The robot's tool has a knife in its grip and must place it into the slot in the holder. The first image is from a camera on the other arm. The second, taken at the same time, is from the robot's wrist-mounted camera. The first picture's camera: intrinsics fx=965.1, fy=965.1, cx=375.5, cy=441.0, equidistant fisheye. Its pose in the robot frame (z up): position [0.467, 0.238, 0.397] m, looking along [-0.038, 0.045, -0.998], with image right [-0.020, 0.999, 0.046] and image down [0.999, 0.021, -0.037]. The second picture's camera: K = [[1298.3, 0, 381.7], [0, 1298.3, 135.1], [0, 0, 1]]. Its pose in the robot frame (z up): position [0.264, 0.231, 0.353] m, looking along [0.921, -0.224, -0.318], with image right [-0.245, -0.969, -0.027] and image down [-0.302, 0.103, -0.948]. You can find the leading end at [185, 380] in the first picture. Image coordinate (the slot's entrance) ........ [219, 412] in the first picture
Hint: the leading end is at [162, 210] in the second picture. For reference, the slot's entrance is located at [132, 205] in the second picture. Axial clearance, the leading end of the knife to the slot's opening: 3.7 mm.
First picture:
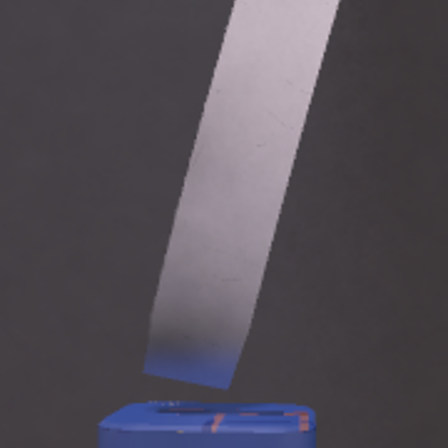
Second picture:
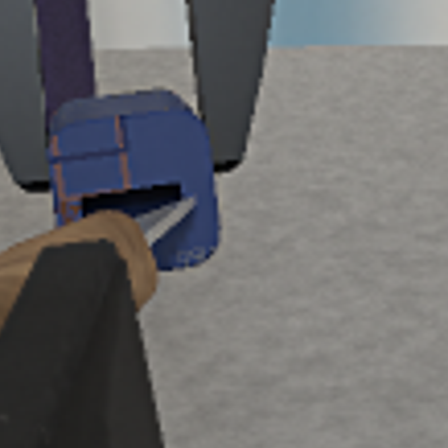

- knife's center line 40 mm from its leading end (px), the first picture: [267, 65]
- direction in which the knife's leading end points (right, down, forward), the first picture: [-0.26, 0.94, 0.20]
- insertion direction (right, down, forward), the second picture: [-0.24, -0.13, 0.96]
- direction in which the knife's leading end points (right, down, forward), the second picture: [0.00, -0.08, 1.00]
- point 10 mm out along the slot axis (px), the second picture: [135, 217]
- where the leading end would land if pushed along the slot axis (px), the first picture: [185, 410]
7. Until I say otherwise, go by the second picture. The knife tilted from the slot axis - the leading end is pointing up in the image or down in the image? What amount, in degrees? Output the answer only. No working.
down, 3°
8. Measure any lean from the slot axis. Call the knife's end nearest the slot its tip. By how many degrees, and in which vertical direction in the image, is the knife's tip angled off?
3° down
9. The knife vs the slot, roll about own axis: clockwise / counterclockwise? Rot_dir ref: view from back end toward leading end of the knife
counterclockwise
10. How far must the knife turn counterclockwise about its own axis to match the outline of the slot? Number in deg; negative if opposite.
-15
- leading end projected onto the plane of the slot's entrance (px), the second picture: [160, 205]
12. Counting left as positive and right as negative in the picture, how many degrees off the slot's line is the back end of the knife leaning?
14°
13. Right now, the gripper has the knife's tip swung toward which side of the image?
Right
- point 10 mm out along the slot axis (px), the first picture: [220, 330]
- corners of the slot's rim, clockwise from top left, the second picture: [79, 196], [180, 182], [184, 213], [83, 228]
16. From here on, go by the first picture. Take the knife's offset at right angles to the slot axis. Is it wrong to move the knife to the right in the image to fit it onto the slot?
No
